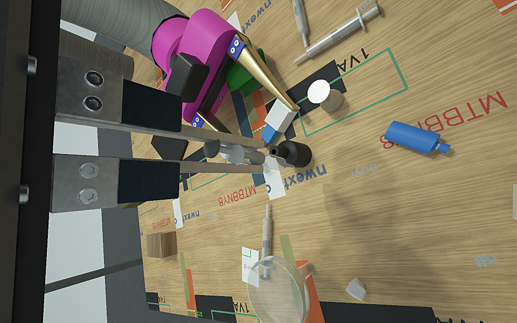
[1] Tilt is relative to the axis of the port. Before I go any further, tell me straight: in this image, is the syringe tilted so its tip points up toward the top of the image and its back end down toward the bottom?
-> No
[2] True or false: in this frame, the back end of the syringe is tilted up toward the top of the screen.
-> True
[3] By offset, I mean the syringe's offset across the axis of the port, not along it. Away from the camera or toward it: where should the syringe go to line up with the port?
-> Away from it
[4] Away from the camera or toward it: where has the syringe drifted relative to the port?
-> Toward it
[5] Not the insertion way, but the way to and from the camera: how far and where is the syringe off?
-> 22.7 mm too close to the camera
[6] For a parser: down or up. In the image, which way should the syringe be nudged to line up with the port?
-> up
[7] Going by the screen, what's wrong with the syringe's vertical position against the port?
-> It's low
